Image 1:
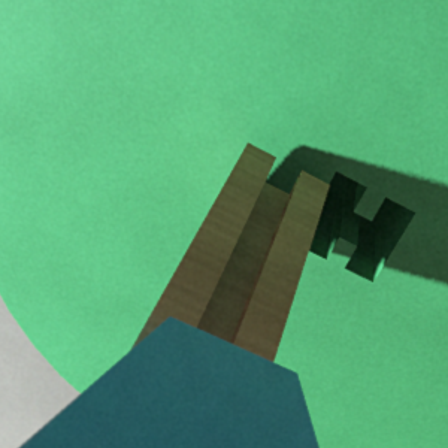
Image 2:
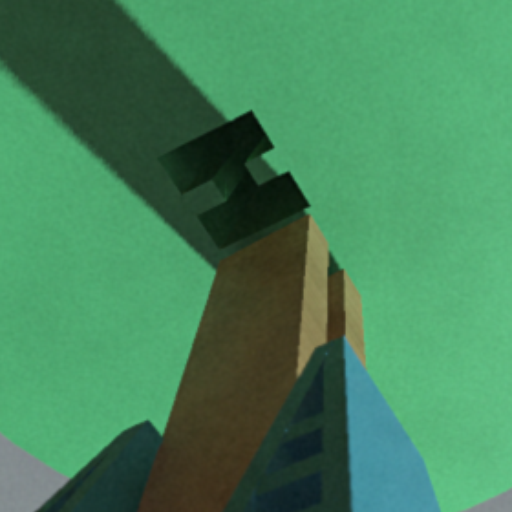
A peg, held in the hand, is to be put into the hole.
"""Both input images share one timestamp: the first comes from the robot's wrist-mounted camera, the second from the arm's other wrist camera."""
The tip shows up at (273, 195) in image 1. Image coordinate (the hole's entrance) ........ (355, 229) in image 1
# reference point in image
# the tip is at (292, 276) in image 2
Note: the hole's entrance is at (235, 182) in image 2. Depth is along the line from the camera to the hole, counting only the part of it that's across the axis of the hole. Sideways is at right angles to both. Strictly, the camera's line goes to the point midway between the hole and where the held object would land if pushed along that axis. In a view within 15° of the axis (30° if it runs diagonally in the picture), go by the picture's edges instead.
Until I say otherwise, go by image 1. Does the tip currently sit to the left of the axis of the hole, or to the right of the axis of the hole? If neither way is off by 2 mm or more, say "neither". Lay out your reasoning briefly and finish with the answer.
Tip at (273, 195), hole at (355, 229)
Gap along the axis ≈ 2.8 mm
Pushed straight in, it lands at (274, 191)
Its miss has a component of 87.1 px to the left
Scale that way ≈ 4.9 px/mm
Offset = 87.1 / 4.9 = 17.8 mm
Answer: left
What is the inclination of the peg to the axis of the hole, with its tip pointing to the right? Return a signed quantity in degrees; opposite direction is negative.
+2
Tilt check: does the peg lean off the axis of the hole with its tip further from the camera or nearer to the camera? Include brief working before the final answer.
If it were straight, the peg would be seen about 22° from end-on
It's seen about 31° from end-on
Its tail end leans 31 - 22 = 9° further from the camera, so its tip points nearer to the camera
Answer: nearer
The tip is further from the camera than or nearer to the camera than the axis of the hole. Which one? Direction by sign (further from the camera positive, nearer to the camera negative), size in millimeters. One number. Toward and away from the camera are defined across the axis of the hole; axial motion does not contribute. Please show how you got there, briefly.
Image 1: tip at (273, 195), hole at (355, 229)
Image 2: tip at (292, 276), hole at (235, 182)
Let g be the gap along the axis, d the offset away from image 1's camera, and s the offset to the right in image 1
s ≈ -17.8 mm
In image 1 it looks -4.8 mm out along the axis: 0.39 g + 0.91 d + 0.14 s = -4.8
In image 2 it looks 7.9 mm out along the axis: 0.41 g - 0.89 d - 0.19 s = 7.9
Solving: g = 2.9 mm, d = -3.8 mm
Answer: -3.8
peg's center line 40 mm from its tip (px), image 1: (220, 316)
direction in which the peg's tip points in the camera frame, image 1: [0.09, -0.61, 0.79]
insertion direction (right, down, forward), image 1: [0.02, -0.50, 0.86]
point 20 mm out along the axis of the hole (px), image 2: (203, 227)
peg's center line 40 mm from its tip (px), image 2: (279, 387)
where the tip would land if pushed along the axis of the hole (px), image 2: (295, 269)
